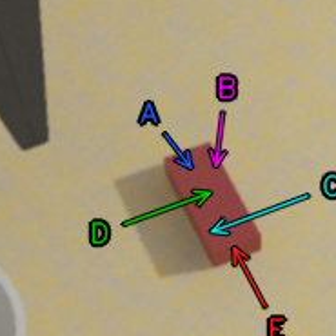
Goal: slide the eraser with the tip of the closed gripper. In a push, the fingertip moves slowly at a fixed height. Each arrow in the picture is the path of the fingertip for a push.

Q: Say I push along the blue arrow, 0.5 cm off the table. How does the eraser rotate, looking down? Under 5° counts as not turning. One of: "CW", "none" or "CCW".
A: none
